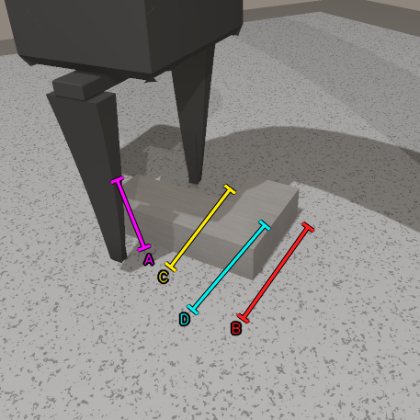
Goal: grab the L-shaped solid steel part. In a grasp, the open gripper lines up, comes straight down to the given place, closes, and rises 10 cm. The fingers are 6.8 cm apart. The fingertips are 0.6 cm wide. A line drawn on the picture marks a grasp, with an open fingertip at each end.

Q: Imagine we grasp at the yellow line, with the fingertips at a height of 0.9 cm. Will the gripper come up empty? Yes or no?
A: No
